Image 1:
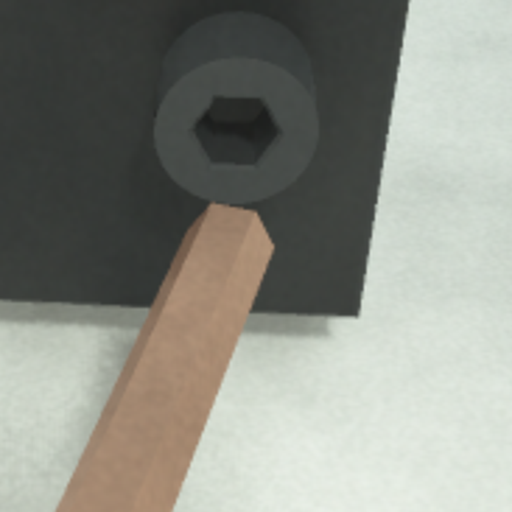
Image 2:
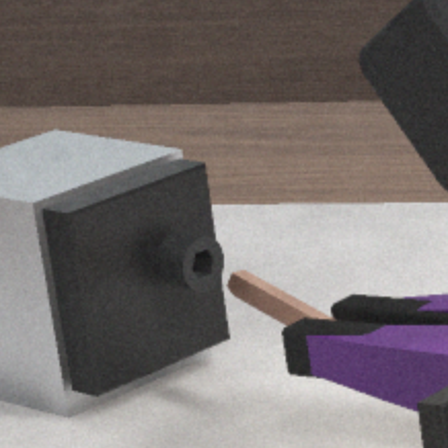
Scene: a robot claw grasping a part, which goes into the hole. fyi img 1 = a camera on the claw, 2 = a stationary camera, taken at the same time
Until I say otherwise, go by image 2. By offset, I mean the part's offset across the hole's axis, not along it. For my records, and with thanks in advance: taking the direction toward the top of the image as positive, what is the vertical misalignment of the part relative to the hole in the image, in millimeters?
-2 mm

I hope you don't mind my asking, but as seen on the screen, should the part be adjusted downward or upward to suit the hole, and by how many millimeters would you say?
Upward, 2 mm

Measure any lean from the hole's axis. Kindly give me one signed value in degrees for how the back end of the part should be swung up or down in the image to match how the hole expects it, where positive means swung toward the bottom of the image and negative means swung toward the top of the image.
-11°

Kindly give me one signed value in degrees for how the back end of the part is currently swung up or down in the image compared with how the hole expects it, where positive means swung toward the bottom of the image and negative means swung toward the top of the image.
+11°

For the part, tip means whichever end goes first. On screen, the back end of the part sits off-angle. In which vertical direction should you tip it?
Up

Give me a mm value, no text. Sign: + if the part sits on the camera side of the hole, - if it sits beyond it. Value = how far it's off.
-1

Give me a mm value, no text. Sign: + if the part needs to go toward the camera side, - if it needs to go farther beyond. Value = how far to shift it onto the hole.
1

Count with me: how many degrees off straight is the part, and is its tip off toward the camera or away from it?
11 degrees, away from the camera.
